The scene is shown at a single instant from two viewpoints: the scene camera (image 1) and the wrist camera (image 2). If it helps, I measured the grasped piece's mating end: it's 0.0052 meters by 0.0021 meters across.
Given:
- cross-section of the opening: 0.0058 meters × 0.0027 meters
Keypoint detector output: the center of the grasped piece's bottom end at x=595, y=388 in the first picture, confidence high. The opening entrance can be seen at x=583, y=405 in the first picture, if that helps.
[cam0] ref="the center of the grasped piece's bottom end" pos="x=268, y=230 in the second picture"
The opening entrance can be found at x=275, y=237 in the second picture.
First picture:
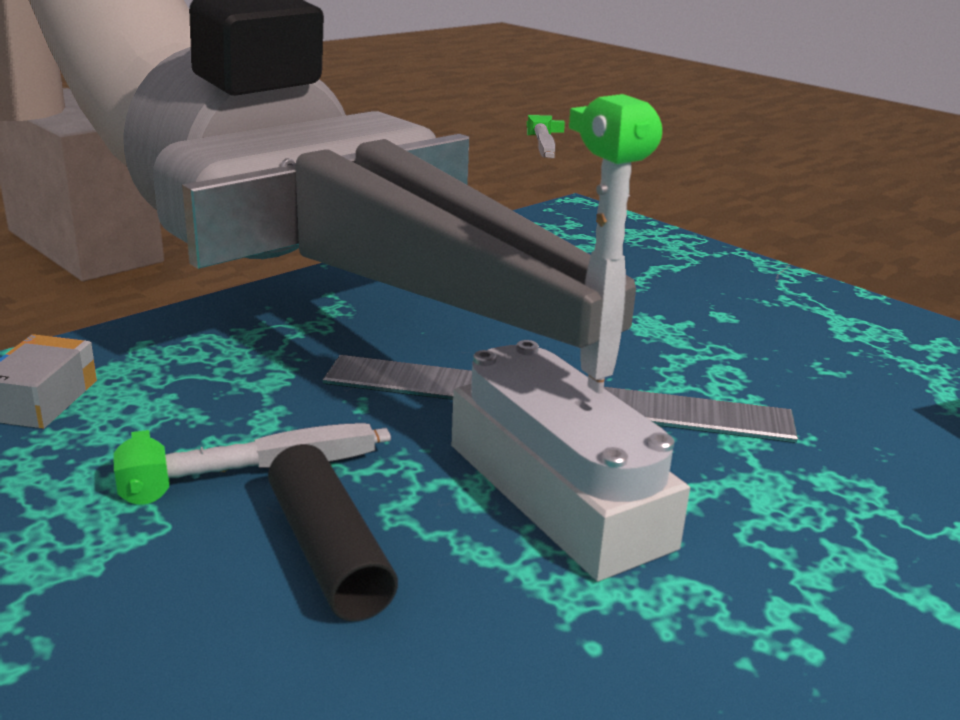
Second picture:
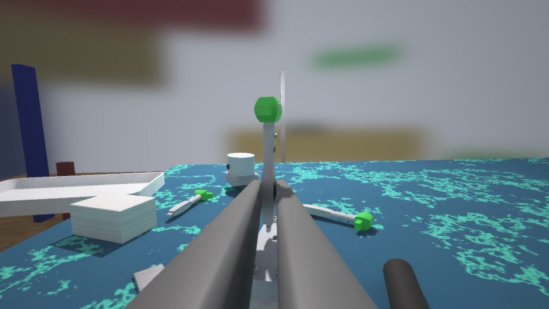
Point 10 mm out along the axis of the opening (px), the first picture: x=586, y=370
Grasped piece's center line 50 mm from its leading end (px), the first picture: x=613, y=200
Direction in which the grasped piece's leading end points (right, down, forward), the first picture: [-0.03, 0.88, 0.47]
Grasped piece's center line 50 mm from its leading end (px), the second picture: x=268, y=141
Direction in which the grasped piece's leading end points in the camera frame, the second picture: [0.00, 0.99, 0.13]
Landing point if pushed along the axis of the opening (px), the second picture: x=268, y=237
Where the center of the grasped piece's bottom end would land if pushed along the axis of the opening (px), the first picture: x=593, y=402
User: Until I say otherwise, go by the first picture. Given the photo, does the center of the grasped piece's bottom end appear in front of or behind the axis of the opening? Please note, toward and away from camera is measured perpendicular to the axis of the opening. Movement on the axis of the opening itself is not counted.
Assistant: Behind
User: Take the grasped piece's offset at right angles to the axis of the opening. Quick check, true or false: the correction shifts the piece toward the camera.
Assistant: True
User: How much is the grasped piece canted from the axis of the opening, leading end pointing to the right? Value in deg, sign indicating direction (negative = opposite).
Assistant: 1
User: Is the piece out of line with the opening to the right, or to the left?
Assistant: right
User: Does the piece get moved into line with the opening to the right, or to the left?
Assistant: left
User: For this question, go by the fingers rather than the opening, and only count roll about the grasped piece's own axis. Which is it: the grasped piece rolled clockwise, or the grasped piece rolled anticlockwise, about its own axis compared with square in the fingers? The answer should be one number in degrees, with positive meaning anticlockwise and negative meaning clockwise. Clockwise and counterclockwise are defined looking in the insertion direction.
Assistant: -11
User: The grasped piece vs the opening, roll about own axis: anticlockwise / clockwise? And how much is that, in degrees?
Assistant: 0 deg
